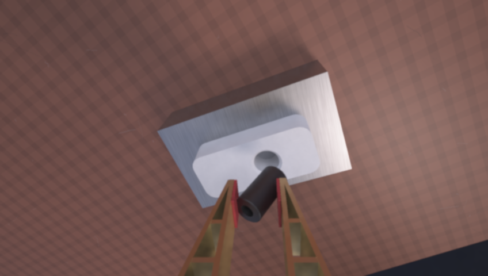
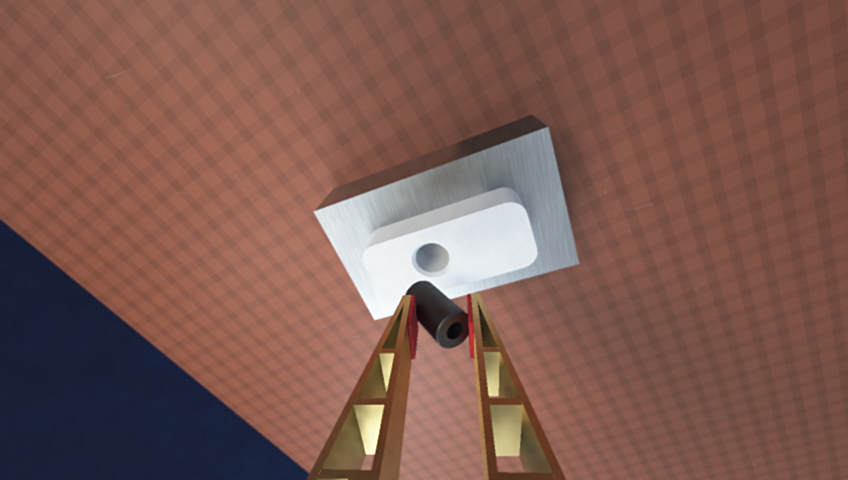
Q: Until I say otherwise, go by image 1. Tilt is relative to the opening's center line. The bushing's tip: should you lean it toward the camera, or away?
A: away
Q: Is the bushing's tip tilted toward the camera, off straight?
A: Yes.
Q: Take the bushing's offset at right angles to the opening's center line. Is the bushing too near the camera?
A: Yes
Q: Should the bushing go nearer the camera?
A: No
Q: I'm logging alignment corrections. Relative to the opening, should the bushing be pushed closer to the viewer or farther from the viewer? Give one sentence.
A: It should be pushed farther from the viewer.
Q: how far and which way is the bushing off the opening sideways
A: 4.4 mm right
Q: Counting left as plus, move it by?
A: 4.4 mm
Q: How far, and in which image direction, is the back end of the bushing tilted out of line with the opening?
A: 31° to the left
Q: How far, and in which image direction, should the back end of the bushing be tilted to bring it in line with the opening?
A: 31° to the right
